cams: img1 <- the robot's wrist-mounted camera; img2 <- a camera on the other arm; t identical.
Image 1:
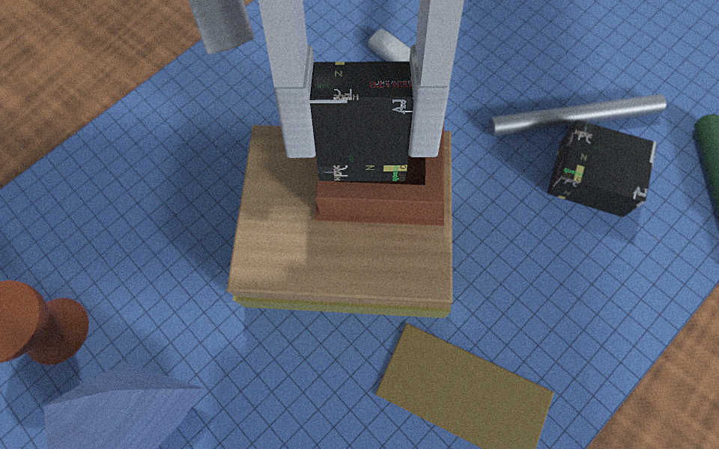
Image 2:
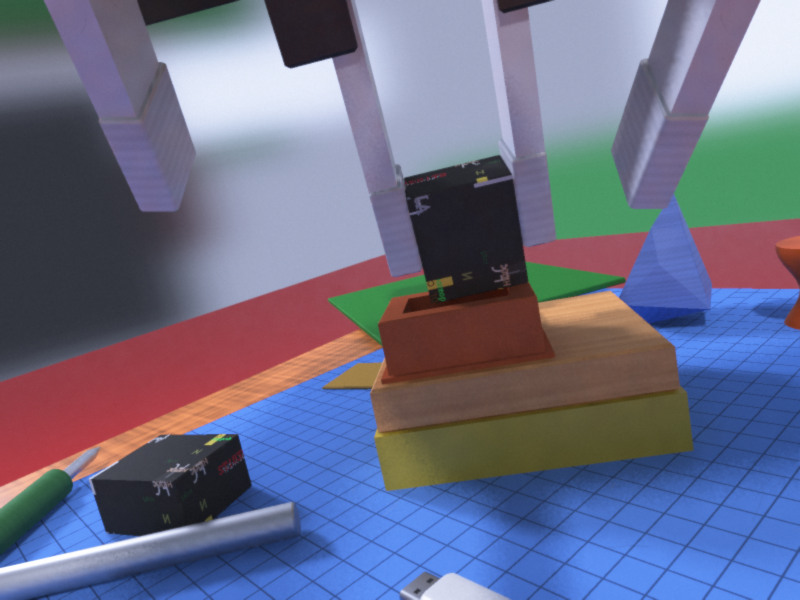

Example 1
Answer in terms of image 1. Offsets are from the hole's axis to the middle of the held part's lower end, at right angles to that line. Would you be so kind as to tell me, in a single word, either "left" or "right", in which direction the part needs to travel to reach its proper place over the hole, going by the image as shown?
right
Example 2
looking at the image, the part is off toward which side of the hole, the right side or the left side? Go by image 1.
the left side
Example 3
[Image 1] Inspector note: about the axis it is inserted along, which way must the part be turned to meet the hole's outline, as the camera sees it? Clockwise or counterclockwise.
clockwise
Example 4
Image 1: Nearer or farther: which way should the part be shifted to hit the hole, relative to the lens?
Farther
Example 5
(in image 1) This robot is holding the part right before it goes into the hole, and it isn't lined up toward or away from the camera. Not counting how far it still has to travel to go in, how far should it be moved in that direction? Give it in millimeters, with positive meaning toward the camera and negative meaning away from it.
-4 mm
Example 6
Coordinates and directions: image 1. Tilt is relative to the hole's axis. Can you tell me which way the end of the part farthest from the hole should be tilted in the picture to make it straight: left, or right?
Left
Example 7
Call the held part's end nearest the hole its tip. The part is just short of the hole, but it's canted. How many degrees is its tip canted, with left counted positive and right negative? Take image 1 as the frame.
+2°
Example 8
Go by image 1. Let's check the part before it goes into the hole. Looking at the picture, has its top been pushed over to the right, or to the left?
Right
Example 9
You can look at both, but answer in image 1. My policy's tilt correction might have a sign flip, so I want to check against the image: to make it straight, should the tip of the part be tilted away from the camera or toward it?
The tip should be tilted away from the camera.
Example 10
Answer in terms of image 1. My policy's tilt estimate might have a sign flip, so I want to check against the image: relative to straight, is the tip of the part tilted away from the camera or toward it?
The tip is tilted toward the camera.
